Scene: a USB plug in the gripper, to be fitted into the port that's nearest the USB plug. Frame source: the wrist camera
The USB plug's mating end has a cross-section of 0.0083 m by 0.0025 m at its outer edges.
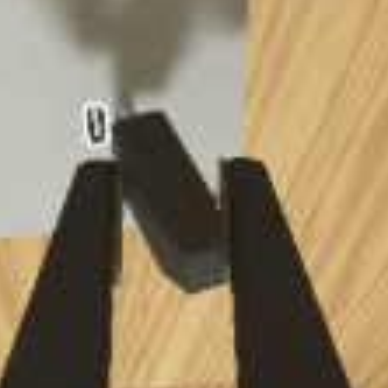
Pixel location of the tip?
(121, 113)
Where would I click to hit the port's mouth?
(96, 124)
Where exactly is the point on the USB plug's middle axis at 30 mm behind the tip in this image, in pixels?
(200, 260)
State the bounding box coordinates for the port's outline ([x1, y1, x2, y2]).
[86, 105, 106, 143]
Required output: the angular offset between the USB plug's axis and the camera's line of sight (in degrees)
47°
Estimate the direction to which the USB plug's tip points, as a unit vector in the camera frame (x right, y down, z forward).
[-0.38, -0.54, 0.75]
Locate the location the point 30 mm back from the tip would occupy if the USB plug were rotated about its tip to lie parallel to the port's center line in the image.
(139, 275)
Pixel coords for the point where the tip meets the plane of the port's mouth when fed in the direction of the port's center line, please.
(120, 104)
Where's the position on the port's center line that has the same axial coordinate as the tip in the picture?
(97, 134)
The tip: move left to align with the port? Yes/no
Yes
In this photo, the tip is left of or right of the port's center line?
Right
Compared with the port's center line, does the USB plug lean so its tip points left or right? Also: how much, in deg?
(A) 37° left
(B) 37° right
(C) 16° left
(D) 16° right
C
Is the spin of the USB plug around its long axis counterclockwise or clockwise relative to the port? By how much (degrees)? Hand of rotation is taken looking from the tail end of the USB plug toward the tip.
0°
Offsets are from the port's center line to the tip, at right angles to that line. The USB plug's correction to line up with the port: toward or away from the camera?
Away
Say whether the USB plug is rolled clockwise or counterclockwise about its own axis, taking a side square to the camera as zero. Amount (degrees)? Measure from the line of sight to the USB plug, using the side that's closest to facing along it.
Clockwise, 17°
